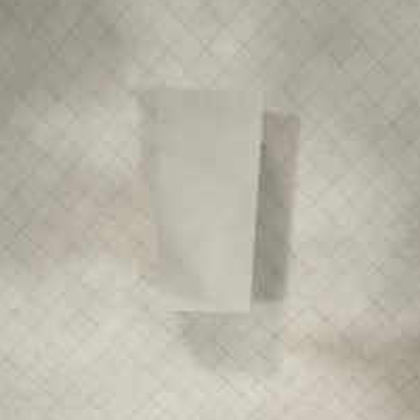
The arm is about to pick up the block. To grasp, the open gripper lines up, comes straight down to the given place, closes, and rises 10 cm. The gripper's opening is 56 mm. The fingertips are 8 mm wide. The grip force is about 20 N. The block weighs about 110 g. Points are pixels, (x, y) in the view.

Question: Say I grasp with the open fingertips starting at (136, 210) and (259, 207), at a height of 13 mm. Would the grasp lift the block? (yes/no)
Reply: yes
